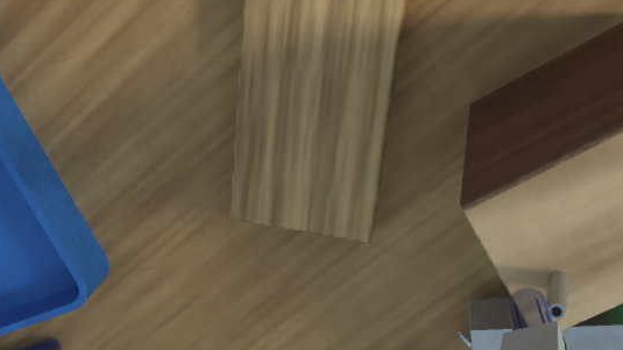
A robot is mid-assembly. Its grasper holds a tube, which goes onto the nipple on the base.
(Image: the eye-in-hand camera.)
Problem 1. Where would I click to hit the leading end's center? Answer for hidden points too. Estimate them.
(526, 305)
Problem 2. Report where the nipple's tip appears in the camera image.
(556, 311)
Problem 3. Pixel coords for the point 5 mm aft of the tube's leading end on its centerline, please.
(530, 317)
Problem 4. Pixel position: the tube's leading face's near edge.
(528, 287)
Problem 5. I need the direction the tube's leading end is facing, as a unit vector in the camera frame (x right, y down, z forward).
[-0.01, -0.15, 0.99]
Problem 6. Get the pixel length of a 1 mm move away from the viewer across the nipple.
4.9
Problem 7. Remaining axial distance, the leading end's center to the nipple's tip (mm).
0.9 mm
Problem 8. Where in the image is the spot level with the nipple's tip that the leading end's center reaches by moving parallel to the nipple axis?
(527, 303)
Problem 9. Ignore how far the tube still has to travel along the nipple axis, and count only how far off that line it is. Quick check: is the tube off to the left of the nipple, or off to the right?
It's off to the left.
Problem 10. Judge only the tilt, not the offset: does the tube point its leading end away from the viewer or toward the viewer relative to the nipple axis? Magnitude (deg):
Away, 1°
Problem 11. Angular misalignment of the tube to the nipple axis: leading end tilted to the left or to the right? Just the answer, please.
Left
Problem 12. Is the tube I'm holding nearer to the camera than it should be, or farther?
It's nearer than it should be.
